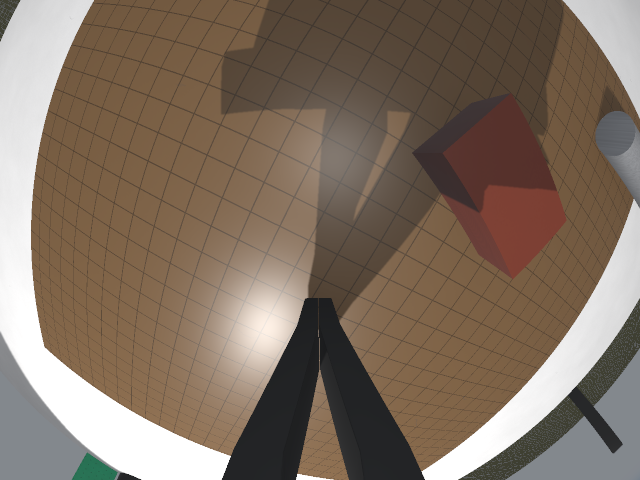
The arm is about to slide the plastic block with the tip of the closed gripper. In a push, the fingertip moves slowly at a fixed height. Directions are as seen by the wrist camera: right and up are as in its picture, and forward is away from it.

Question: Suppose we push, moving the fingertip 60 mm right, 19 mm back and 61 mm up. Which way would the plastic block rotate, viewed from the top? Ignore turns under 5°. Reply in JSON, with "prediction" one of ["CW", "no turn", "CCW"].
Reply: {"prediction": "CW"}
